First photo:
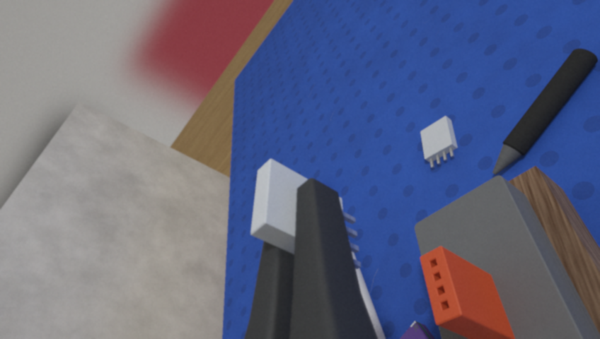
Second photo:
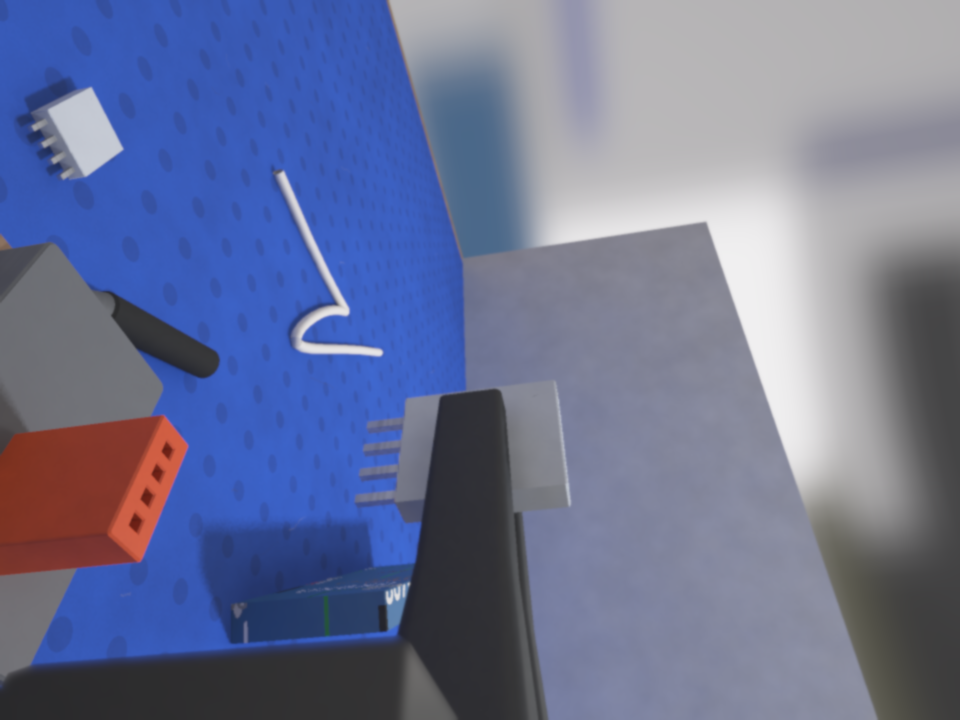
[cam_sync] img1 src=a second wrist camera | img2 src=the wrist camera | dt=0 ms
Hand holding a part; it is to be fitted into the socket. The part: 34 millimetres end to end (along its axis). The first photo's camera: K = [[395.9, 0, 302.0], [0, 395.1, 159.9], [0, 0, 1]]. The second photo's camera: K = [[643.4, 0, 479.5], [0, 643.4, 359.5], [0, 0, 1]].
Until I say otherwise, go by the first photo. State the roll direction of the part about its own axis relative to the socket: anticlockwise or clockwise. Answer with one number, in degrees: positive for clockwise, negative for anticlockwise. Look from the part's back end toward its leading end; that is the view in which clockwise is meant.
0
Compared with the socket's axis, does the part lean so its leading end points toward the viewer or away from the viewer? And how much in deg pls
0 degrees
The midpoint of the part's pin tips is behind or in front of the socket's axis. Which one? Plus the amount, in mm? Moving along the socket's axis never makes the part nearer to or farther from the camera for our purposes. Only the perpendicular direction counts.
In front, 0.3 mm
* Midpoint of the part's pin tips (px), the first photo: (356, 242)
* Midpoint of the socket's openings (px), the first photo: (438, 283)
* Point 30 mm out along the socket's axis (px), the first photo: (376, 251)
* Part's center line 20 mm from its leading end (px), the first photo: (302, 215)
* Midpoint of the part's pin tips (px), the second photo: (362, 462)
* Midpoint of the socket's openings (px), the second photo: (153, 484)
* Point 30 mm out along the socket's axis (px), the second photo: (315, 466)
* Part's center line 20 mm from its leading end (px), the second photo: (479, 449)
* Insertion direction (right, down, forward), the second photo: [-0.98, 0.13, 0.13]
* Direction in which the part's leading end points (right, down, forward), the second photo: [-0.98, 0.13, 0.13]
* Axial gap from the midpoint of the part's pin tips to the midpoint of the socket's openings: 38.4 mm
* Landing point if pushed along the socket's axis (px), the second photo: (152, 486)
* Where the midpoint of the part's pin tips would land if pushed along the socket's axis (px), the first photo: (438, 284)
